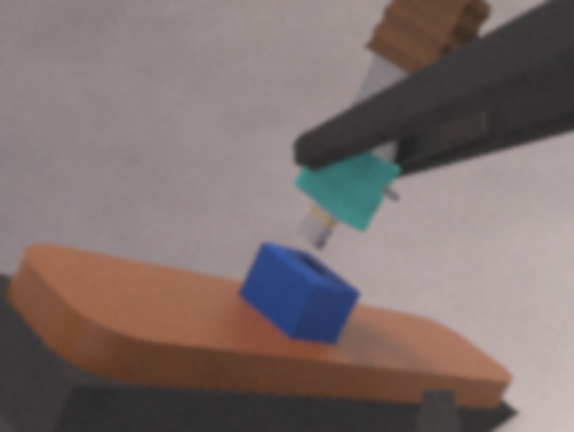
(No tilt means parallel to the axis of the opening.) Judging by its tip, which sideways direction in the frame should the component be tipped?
Right
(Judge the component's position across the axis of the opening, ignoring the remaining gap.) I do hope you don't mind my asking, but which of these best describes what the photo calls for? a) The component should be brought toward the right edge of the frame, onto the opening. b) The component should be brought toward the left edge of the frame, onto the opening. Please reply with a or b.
a
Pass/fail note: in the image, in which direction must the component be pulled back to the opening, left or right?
Right
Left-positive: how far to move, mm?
-2.0 mm
